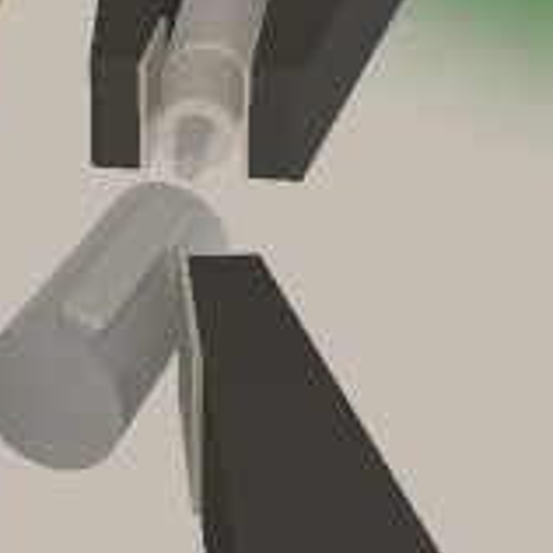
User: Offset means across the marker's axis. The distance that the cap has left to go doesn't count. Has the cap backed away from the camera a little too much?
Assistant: No

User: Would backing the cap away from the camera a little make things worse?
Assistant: No

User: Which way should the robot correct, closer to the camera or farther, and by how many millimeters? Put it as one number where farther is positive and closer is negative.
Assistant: +3.4 mm

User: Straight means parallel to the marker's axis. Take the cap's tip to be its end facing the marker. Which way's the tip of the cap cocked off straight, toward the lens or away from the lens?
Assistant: Toward

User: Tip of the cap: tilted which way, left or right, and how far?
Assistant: 13° to the right

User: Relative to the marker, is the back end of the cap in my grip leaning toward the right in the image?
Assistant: No
